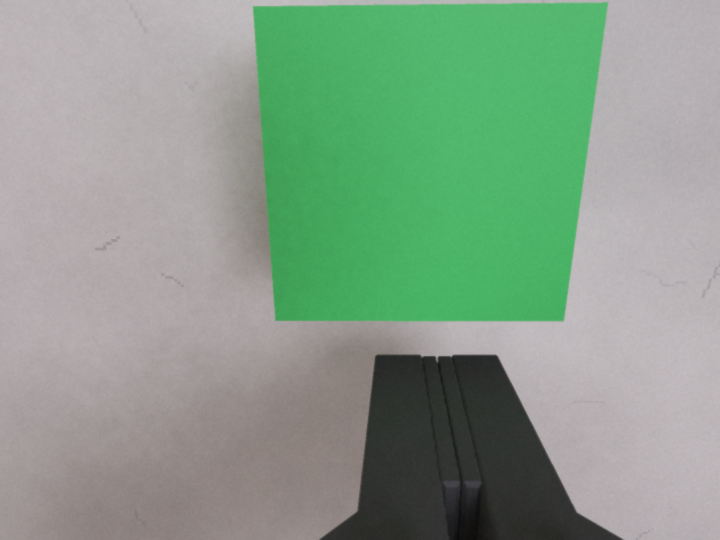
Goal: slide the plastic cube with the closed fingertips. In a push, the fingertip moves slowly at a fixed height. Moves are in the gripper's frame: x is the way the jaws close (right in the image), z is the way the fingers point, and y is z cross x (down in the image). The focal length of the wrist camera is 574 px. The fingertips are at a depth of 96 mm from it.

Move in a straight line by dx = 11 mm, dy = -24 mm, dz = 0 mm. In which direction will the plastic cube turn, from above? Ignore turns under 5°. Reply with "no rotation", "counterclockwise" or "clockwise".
counterclockwise

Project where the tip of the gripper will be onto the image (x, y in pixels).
(514, 267)

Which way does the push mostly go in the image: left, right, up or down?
up

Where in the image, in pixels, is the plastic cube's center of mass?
(413, 150)
